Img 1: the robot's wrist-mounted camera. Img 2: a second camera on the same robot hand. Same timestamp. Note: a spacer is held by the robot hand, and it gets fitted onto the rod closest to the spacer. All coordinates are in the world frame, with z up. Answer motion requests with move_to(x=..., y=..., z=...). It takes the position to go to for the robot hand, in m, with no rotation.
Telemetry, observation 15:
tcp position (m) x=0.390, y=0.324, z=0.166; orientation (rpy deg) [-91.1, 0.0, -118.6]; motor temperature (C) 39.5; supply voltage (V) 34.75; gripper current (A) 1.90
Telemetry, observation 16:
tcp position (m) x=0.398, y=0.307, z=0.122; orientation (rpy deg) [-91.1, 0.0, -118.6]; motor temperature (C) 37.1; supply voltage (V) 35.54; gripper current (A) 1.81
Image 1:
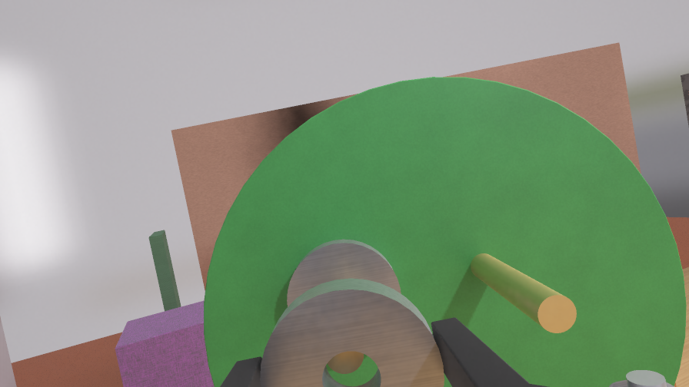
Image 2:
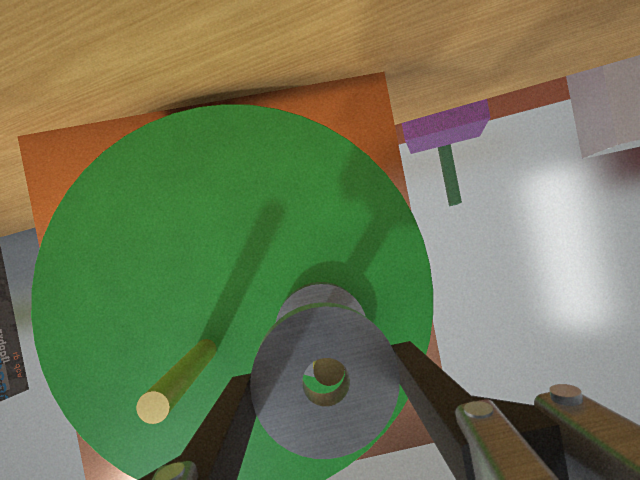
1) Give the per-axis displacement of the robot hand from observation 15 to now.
x=0.008, y=-0.017, z=-0.044
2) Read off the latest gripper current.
1.81 A
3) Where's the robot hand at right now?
x=0.398, y=0.307, z=0.122
